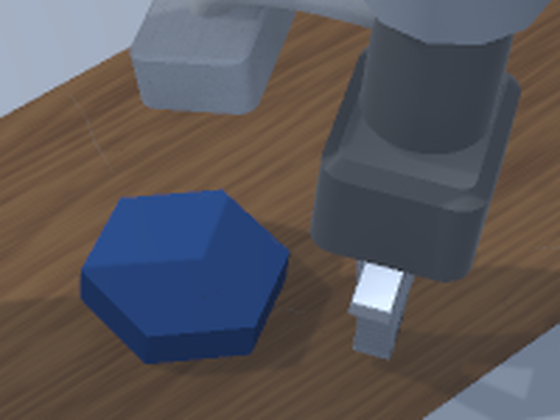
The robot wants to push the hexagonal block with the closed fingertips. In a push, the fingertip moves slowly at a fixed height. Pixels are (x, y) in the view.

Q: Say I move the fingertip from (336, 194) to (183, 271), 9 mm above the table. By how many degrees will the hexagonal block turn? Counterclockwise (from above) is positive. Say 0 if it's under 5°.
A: 0
